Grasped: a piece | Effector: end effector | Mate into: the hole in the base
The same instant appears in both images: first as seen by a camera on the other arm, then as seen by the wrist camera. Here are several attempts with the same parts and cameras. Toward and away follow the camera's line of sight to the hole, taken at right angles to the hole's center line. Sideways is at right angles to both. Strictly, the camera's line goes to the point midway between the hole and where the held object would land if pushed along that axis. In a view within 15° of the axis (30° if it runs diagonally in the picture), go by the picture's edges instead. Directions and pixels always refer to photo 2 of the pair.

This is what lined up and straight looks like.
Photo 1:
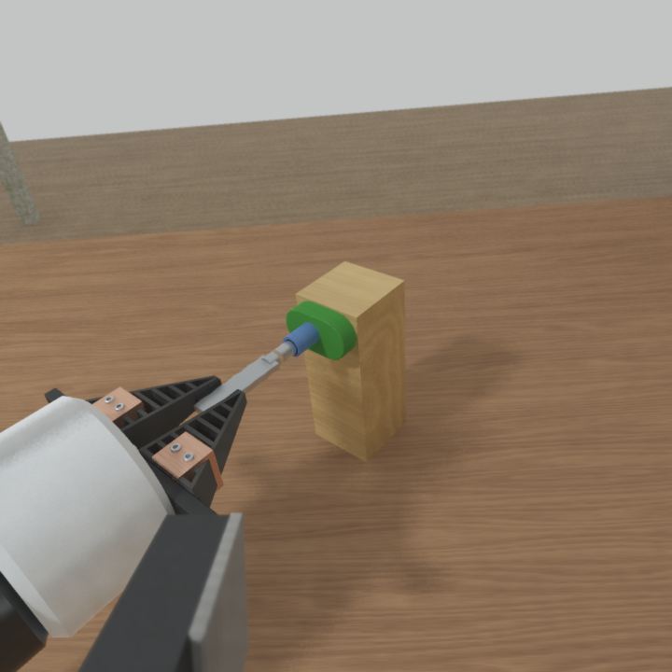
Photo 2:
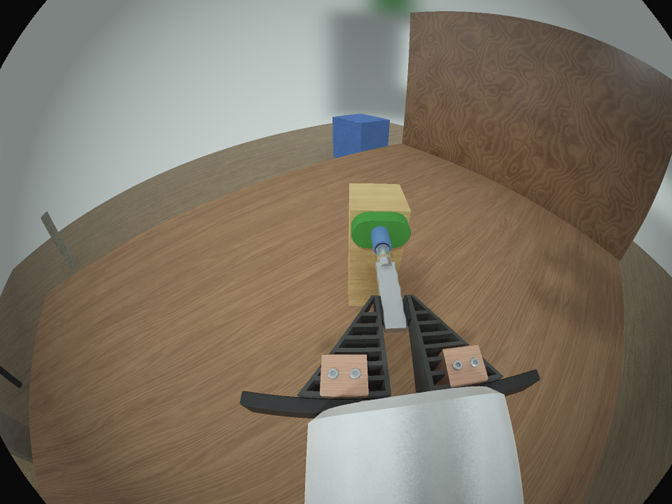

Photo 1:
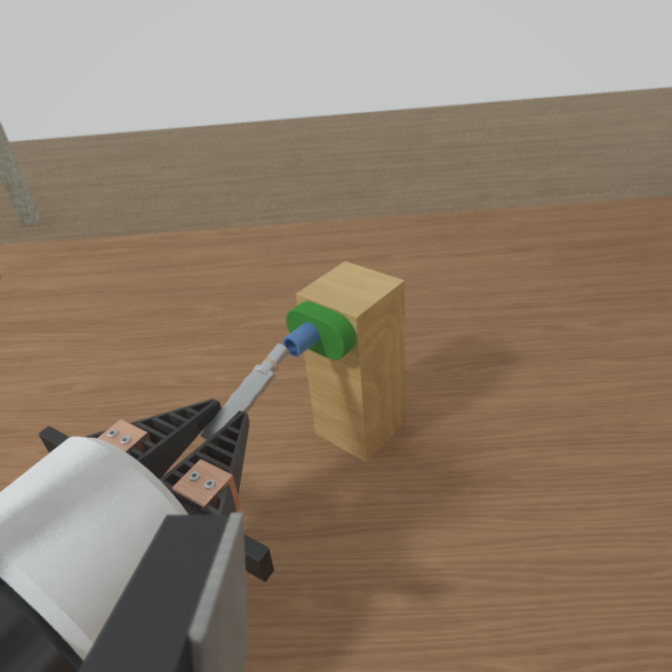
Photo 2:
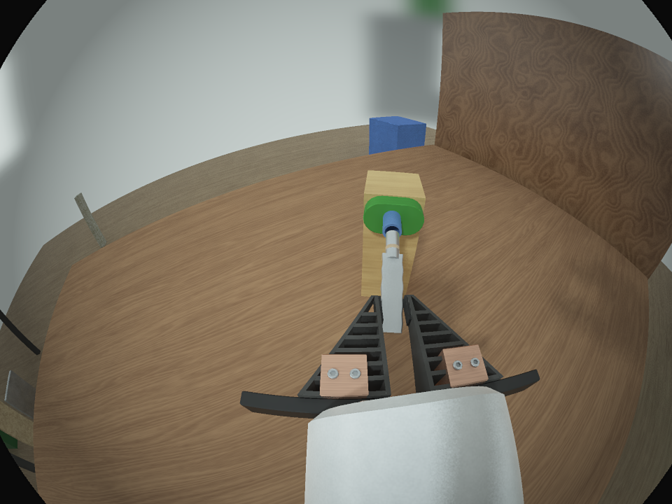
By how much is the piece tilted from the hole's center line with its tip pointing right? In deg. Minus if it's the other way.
0.4
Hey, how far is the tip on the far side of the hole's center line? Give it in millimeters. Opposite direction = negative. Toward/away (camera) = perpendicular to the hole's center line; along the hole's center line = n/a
-2.1
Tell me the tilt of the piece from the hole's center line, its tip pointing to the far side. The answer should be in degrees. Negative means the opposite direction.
-18.6
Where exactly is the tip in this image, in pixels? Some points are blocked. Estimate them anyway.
(392, 234)
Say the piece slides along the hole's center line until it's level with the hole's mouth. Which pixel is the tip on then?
(392, 229)
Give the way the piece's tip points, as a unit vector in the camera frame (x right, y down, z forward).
[0.10, -0.86, 0.50]

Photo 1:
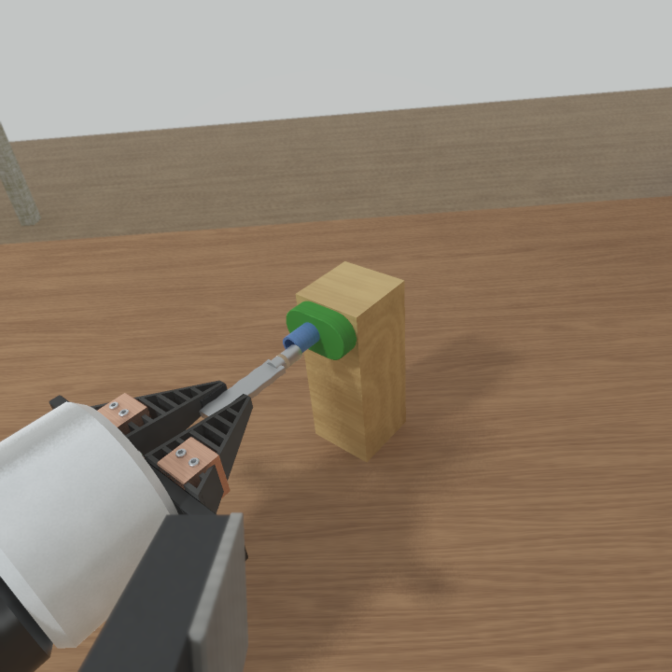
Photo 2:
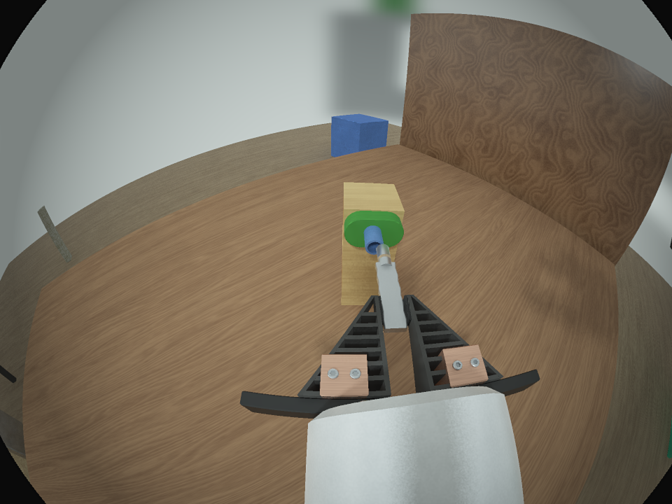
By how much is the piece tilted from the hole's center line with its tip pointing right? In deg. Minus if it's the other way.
0.0
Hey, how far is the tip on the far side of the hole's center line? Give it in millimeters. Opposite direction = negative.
1.1
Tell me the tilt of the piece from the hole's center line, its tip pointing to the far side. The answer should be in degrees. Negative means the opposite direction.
0.0
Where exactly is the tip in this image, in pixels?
(382, 248)
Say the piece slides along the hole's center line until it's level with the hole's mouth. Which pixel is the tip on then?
(382, 247)
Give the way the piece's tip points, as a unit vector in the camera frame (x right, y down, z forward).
[0.00, -0.66, 0.75]

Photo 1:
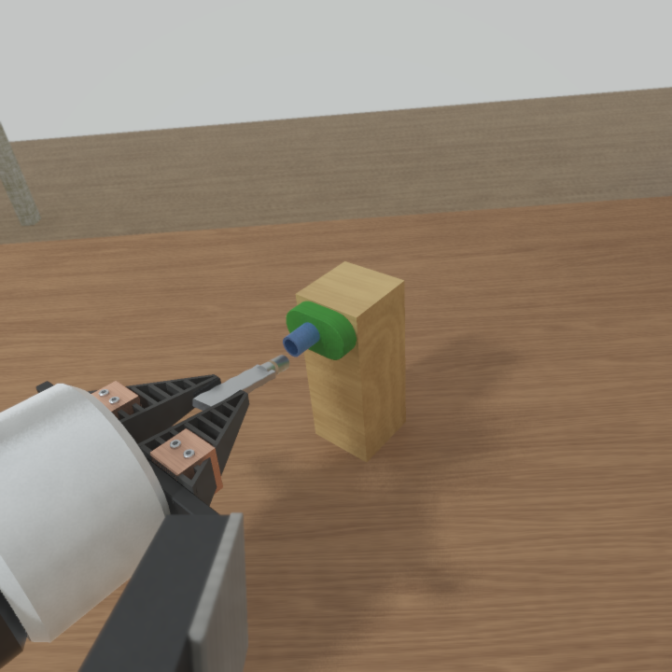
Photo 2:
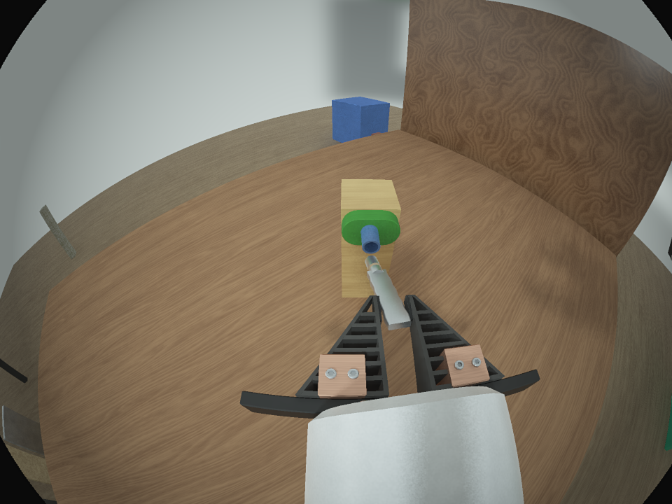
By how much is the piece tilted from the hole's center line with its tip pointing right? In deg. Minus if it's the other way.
-10.5
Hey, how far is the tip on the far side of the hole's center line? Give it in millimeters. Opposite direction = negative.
5.5
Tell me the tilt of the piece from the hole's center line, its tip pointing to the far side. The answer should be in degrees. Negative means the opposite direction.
15.2
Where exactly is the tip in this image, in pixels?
(370, 260)
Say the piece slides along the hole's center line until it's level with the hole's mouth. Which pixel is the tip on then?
(370, 253)
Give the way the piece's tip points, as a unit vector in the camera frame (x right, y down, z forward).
[-0.14, -0.48, 0.86]

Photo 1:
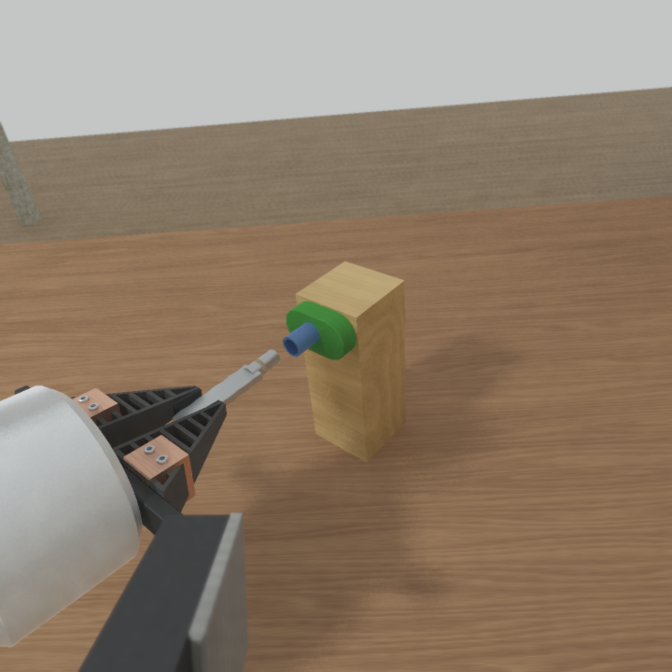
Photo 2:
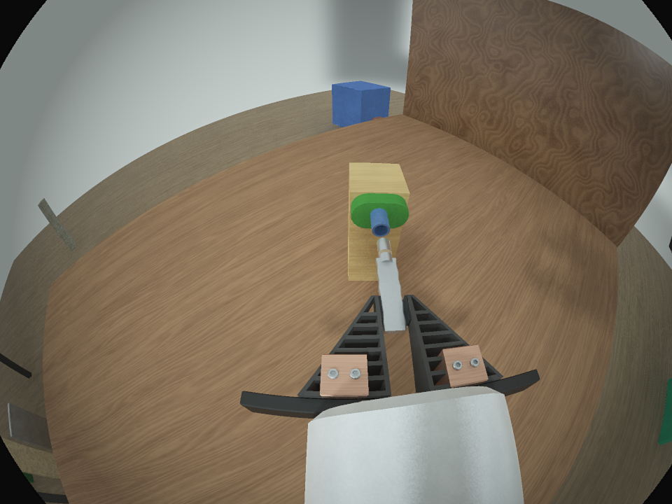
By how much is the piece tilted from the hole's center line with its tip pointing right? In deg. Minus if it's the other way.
0.0
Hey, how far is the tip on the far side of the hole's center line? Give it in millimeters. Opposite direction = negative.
-1.6
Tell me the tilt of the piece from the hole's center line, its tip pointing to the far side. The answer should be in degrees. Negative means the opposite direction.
0.0
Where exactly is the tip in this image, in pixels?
(383, 241)
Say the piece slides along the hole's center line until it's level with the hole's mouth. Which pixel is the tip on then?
(381, 228)
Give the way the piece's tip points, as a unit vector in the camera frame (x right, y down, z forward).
[0.00, -0.76, 0.65]

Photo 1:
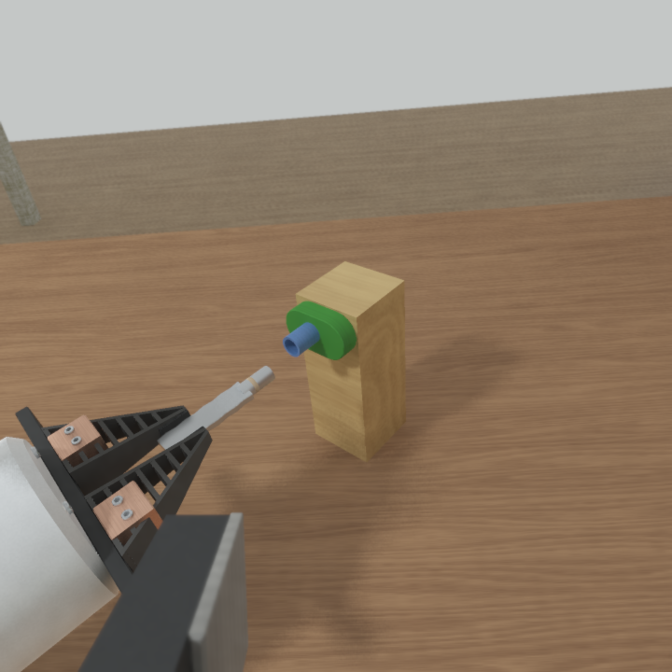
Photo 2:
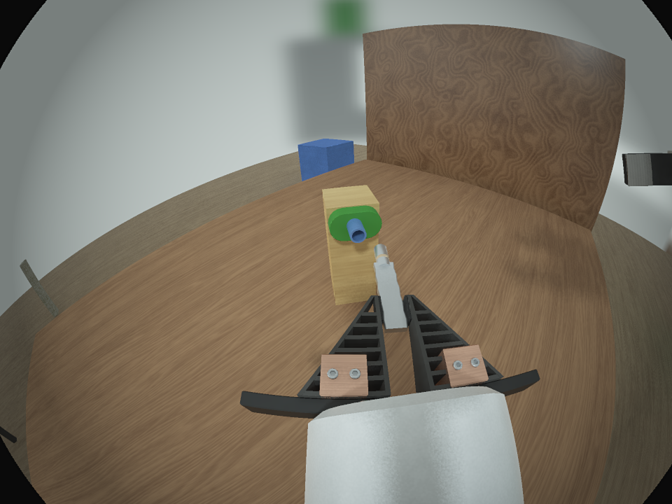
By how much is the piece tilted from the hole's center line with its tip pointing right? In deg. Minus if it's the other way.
8.7
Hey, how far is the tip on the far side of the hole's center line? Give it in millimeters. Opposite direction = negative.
-0.4
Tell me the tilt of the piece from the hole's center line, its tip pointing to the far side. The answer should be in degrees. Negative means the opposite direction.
-3.2
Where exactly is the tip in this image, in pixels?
(380, 248)
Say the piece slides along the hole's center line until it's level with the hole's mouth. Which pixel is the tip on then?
(371, 229)
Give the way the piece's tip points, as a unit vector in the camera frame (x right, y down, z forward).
[-0.03, -0.66, 0.75]
